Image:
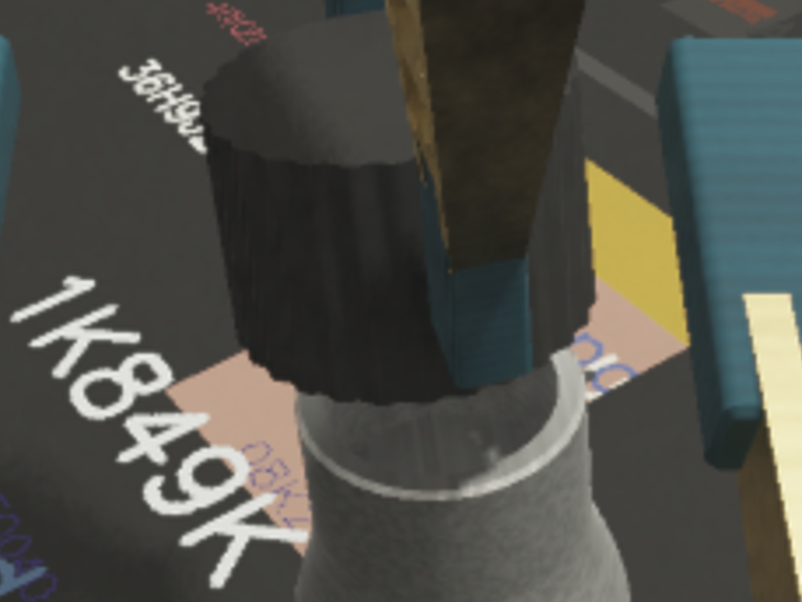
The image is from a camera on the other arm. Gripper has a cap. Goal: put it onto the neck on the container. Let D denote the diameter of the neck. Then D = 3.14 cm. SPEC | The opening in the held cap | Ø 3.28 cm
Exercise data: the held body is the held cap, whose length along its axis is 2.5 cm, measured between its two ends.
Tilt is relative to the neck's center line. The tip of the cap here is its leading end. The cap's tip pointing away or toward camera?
toward
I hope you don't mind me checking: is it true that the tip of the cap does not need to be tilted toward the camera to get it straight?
Yes
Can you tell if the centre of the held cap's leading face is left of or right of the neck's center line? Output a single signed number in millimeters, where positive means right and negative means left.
-1.6
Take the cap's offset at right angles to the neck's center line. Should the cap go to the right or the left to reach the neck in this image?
The right
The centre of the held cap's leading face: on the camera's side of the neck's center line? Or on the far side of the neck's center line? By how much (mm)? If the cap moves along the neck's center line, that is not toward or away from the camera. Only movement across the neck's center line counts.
0.3 mm to the camera's side
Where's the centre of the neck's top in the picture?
(438, 387)
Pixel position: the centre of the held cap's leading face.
(414, 300)
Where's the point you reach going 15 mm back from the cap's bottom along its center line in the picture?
(398, 172)
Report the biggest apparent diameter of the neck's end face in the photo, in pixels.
280
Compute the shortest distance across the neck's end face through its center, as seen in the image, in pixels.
191
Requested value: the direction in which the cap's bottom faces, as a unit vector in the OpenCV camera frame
[0.13, 0.92, 0.38]
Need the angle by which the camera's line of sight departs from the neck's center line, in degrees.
48
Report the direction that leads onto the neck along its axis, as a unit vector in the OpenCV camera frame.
[0.11, 0.85, 0.51]
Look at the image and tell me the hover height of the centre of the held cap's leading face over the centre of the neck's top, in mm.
12.6
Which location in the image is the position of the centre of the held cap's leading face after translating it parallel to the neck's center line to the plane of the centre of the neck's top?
(424, 391)
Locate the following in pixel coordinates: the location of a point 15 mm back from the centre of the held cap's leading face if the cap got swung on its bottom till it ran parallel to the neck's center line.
(401, 183)
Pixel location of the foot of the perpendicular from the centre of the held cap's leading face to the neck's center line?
(429, 297)
